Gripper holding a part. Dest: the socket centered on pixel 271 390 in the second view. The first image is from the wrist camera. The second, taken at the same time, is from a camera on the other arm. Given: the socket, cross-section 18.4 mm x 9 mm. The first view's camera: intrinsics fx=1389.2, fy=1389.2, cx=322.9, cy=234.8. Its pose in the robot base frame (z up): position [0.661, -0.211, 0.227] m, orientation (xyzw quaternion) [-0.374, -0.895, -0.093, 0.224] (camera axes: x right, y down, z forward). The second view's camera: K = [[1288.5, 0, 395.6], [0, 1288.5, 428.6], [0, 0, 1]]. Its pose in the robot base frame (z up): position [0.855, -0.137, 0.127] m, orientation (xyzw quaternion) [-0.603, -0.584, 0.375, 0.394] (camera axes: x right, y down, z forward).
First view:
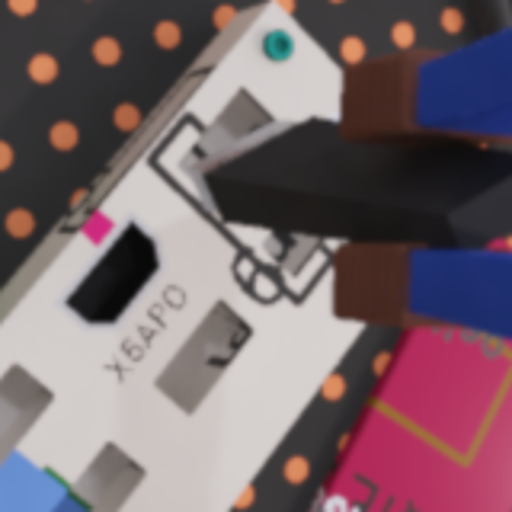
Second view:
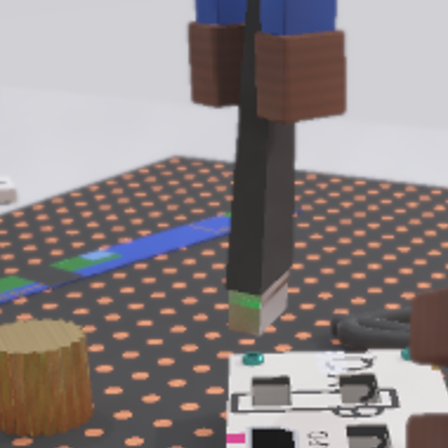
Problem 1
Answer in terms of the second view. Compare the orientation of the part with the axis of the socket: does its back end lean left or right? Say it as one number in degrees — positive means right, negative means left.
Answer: 5

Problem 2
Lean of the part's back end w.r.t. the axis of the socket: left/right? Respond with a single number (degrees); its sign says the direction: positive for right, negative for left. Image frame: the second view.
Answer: 5

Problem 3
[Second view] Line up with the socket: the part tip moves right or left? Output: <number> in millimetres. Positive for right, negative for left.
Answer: 2

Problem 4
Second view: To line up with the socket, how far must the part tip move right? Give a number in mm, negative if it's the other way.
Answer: 2

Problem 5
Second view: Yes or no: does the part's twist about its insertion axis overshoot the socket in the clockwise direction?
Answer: Yes

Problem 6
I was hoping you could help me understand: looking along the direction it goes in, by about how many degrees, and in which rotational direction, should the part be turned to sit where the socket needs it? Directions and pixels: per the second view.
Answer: 21° counterclockwise

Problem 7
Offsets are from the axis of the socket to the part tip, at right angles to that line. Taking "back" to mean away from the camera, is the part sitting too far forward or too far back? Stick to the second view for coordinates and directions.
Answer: too far forward

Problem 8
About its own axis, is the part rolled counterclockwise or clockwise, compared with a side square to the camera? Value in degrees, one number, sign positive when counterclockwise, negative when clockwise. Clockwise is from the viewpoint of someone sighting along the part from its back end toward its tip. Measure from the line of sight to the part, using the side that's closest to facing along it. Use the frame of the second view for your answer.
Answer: -20

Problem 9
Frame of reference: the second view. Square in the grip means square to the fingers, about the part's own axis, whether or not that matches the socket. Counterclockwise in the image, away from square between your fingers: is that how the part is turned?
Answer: Yes

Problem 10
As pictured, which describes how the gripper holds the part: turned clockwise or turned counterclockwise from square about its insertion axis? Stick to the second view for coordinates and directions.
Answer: It's held turned counterclockwise from square.

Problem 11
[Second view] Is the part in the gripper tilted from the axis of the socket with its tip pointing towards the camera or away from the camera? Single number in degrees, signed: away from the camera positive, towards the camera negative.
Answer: 5

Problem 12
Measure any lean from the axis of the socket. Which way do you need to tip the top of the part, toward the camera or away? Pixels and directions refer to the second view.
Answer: away
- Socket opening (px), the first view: (228, 143)
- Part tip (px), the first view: (239, 164)
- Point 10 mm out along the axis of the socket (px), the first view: (253, 139)
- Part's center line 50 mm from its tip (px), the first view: (413, 193)
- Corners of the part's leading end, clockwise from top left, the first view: (187, 167), (273, 121), (290, 161), (205, 207)
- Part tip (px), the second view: (257, 319)
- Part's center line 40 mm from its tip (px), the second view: (266, 137)
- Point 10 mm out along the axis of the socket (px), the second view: (269, 349)
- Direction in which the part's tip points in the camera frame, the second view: [-0.10, 0.87, 0.48]
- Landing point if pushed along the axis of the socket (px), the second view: (261, 404)
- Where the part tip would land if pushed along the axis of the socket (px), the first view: (188, 169)
